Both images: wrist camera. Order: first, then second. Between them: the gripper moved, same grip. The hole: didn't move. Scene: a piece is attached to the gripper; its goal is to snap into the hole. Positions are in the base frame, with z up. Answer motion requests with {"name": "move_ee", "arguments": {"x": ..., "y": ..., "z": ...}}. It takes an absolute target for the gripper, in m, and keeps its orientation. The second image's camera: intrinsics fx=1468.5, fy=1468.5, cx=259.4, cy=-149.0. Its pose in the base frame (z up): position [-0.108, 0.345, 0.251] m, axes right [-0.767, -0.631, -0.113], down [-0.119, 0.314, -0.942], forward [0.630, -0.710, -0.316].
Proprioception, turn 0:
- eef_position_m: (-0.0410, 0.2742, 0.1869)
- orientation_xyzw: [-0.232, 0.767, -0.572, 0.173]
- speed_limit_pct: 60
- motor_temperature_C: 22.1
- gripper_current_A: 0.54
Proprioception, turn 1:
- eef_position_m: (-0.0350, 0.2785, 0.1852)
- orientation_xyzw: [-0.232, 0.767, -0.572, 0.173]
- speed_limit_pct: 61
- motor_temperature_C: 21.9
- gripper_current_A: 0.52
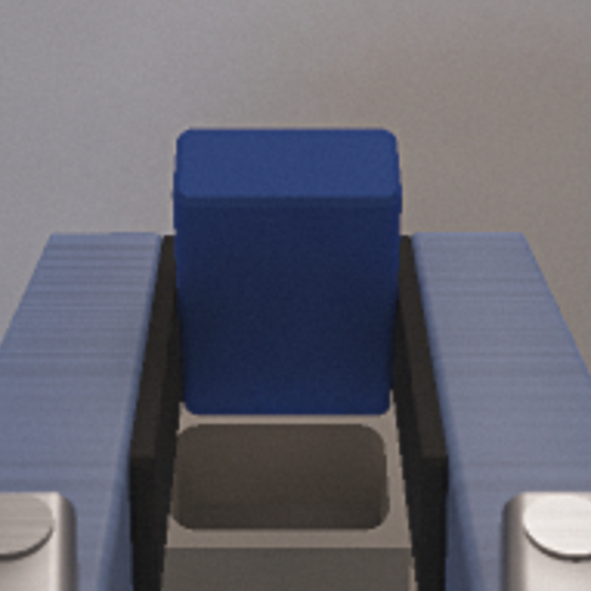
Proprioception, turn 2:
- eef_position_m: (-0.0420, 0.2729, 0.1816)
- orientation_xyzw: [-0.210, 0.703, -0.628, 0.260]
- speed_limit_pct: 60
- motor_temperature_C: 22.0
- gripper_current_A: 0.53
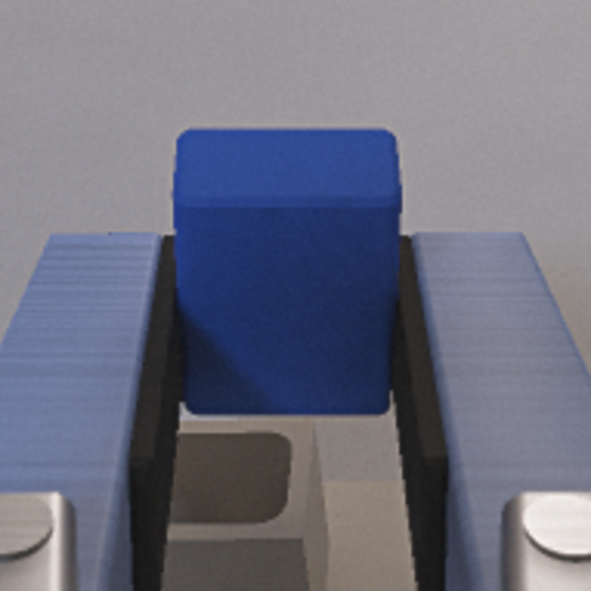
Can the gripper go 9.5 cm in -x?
{"name": "move_ee", "arguments": {"x": -0.1370, "y": 0.2729, "z": 0.1816}}
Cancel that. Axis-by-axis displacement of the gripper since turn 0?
(-0.0010, -0.0013, -0.0053)
